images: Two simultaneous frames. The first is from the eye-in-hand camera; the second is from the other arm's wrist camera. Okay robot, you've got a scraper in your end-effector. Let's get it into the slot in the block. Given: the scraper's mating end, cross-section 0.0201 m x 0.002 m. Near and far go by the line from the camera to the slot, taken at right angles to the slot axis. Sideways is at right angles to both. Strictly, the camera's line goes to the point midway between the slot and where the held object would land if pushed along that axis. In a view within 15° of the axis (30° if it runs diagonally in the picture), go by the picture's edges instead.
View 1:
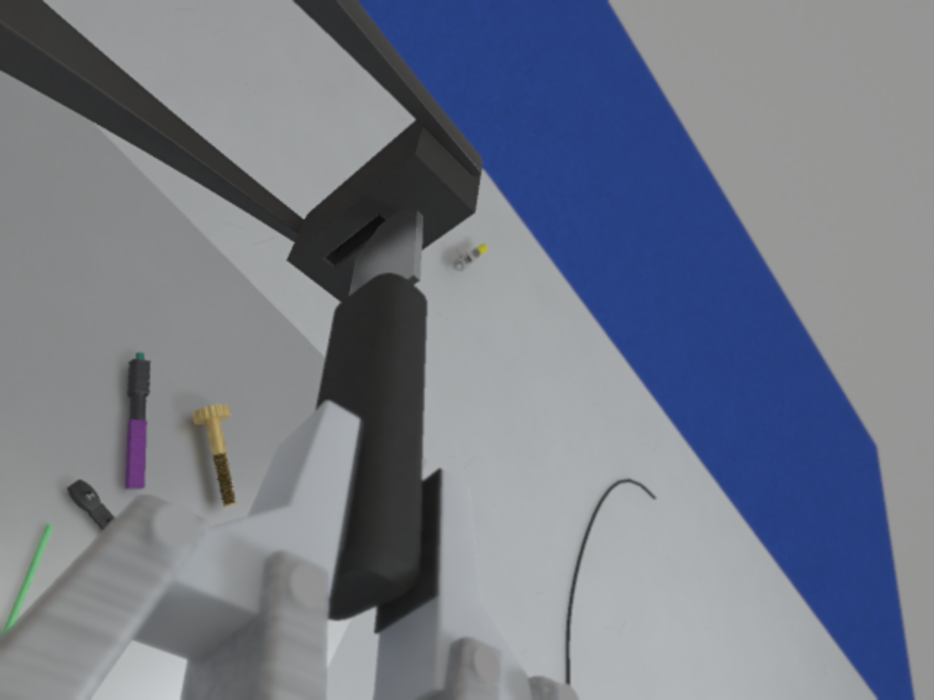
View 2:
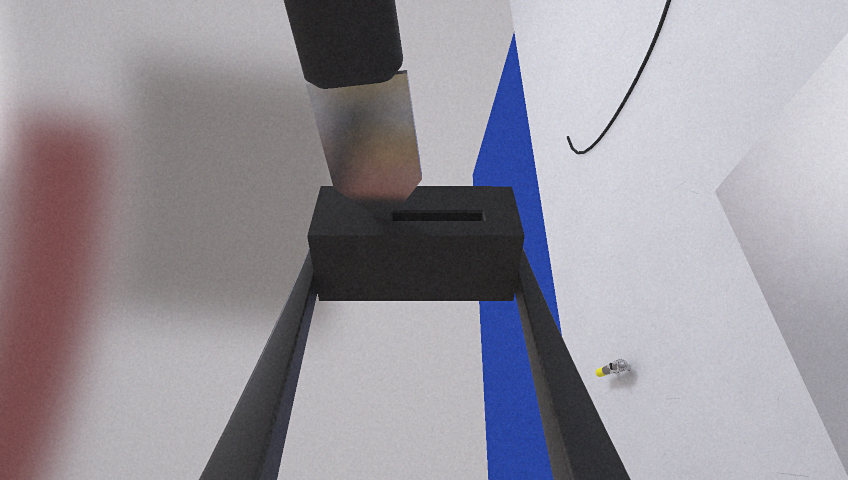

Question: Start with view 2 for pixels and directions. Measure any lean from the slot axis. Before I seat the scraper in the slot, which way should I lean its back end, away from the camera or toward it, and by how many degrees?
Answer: Toward the camera, by 2 degrees.

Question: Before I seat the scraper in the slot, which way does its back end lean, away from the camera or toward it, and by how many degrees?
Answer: Away from the camera, by 2 degrees.

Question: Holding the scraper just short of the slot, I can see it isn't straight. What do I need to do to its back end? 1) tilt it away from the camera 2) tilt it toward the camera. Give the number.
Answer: 2

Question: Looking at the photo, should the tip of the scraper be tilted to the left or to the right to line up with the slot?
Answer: To the left.

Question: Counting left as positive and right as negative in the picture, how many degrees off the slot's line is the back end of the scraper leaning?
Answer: 7°

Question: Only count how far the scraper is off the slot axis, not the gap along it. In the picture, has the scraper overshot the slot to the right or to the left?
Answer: It has overshot to the left.

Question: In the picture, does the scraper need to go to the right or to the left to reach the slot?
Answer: It needs to go to the right.

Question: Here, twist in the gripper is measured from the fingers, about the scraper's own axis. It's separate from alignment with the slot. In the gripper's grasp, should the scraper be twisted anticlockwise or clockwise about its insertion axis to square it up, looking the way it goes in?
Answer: Anticlockwise

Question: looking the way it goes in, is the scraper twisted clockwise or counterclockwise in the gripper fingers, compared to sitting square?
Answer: clockwise

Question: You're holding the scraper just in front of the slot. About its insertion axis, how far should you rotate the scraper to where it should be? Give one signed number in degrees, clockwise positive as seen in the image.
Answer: -2°

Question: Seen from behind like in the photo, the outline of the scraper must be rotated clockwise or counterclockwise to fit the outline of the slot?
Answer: counterclockwise

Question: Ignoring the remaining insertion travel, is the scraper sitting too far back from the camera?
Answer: Yes.

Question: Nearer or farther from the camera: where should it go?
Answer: nearer
